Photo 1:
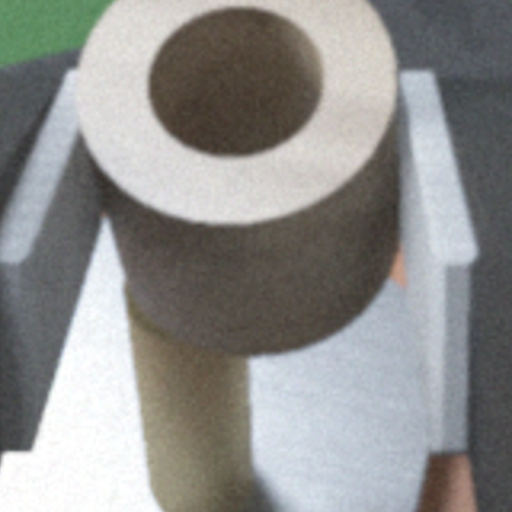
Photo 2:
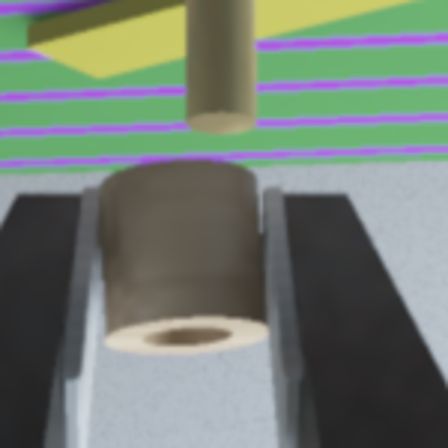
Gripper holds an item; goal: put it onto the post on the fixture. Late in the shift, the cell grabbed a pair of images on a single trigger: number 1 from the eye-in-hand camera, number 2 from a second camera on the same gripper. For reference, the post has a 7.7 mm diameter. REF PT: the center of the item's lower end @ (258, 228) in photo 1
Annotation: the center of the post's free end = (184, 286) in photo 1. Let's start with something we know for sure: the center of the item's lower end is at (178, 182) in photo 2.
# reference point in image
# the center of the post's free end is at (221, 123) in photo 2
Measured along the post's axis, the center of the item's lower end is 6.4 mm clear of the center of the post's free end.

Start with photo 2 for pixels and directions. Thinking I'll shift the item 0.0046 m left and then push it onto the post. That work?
No. That move goes the wrong way. Swing the item's back end 3 degrees left and 2 degrees farther from the camera, pivoting on its leading end. Shift the item 0.0046 m right. Then push it straight on.

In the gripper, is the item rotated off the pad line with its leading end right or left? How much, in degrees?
3 degrees left

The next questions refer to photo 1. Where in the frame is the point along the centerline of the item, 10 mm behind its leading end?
(245, 143)

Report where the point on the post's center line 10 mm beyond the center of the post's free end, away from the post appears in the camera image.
(177, 202)

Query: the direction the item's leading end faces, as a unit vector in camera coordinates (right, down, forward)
[0.05, 0.55, 0.83]

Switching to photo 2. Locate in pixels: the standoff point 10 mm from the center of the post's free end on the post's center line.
(221, 214)

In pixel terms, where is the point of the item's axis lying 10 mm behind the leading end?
(183, 274)

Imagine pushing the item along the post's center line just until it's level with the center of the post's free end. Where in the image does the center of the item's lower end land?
(178, 124)

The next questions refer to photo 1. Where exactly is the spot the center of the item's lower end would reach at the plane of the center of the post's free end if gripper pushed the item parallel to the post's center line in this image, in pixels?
(260, 281)
